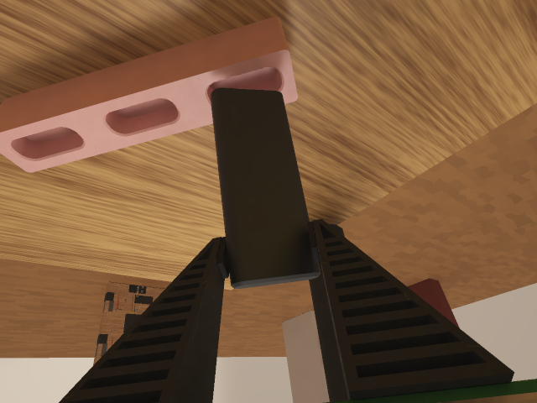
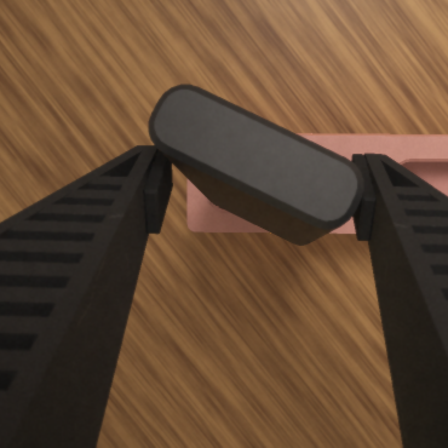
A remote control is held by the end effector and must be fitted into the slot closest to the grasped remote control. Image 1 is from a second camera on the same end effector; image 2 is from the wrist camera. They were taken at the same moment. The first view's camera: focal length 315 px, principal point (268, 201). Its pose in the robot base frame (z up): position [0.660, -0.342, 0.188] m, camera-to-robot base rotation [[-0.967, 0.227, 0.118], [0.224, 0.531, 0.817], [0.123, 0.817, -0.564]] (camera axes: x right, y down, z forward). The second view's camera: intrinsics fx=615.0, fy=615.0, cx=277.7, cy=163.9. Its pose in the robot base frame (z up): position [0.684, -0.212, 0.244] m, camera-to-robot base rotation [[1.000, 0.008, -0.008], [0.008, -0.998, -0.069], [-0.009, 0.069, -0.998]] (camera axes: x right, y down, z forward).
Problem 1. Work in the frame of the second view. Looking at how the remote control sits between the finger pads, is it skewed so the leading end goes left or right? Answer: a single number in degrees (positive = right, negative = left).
1.3

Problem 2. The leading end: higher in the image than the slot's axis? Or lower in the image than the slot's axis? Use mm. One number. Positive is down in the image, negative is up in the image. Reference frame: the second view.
5.3

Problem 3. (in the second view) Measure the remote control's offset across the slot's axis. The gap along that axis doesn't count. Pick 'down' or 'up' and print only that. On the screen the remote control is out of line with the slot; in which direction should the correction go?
up

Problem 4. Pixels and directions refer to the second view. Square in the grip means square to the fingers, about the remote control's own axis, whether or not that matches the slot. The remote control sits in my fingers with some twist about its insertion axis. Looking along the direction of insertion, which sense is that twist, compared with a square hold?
Clockwise

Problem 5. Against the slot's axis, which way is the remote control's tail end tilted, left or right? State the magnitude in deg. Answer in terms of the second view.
Right, 1.0 deg

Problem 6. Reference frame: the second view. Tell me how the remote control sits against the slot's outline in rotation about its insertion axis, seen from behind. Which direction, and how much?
Clockwise, 25.6 degrees

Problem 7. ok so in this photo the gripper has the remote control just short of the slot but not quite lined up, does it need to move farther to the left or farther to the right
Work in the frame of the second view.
farther to the right

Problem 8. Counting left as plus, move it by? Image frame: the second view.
-1.6 mm

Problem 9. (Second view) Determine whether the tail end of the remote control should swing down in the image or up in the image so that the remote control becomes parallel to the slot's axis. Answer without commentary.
Down

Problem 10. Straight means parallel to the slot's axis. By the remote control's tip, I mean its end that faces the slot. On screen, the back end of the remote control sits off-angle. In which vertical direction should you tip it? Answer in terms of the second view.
Down
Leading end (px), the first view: (247, 96)
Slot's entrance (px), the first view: (244, 89)
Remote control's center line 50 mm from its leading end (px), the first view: (260, 181)
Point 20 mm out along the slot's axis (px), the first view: (247, 112)
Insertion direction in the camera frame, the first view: [-0.12, -0.82, 0.56]
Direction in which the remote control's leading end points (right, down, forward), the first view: [-0.15, -0.92, 0.36]
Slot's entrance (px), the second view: (269, 185)
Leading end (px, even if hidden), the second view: (263, 206)
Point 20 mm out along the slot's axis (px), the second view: (268, 192)
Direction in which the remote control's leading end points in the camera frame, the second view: [-0.01, 0.16, 0.99]
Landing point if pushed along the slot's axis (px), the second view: (264, 201)
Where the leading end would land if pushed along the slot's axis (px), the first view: (244, 80)

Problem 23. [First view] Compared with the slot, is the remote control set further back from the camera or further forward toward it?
Further forward

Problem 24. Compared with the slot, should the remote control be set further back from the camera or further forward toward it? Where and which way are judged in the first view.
Further back

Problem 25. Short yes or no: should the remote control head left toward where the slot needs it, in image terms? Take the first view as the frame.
Yes

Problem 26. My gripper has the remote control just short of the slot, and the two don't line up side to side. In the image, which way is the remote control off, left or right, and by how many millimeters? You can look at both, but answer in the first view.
Right, 0.6 mm
